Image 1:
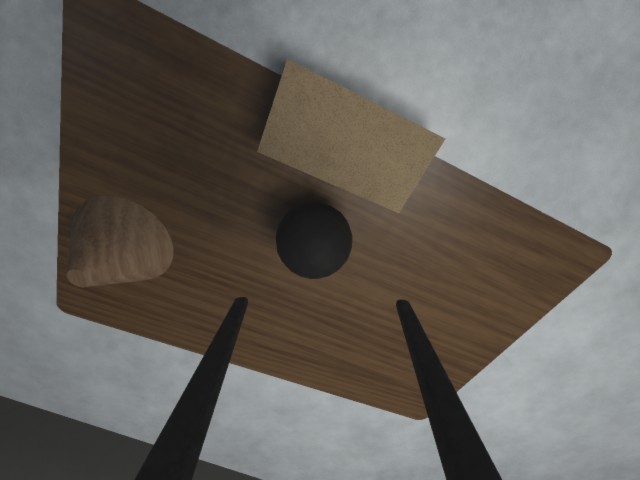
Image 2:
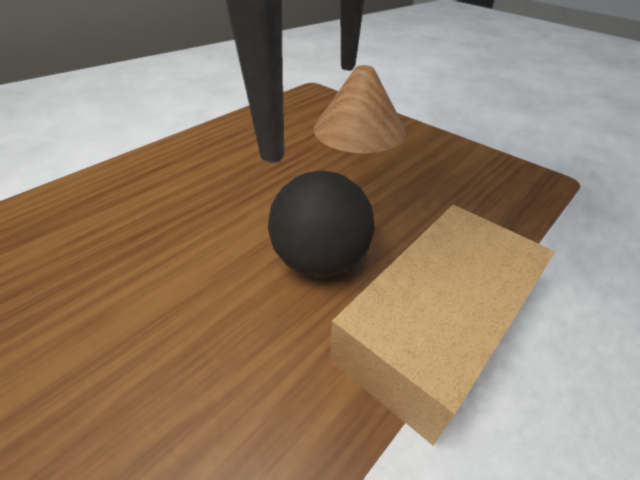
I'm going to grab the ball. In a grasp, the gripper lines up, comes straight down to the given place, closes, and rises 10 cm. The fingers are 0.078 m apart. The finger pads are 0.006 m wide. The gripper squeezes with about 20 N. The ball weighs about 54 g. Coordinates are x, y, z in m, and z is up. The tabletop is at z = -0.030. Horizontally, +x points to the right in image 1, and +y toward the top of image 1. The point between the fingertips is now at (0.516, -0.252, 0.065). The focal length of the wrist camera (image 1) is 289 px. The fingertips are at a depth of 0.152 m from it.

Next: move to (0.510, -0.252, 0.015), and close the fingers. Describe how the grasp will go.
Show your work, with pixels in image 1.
Open fingertips: (257, 252) and (372, 254)
Their height above the table: 0.045 m
Way in: clear.
The fingers overlap it by 0.010 m from their tips.
They meet a corner or a slope.
That's too steep for friction to hold.
Answer: It slips out of the fingers as they lift.

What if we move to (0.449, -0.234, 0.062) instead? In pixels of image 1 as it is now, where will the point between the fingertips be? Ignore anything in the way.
(190, 270)

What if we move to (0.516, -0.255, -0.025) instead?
(323, 230)

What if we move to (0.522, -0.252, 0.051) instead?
(332, 286)

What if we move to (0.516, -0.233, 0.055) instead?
(322, 262)

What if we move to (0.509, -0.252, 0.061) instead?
(310, 297)

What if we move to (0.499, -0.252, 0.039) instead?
(295, 273)

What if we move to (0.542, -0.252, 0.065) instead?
(372, 302)

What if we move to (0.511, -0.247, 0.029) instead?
(315, 257)
